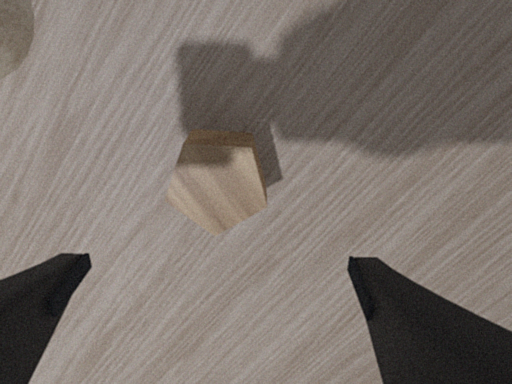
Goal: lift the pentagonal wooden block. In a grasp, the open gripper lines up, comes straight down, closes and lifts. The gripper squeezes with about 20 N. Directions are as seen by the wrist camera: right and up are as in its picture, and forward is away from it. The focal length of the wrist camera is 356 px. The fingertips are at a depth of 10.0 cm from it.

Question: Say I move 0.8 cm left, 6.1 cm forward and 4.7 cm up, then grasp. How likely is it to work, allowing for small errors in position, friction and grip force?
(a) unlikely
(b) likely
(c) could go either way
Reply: c
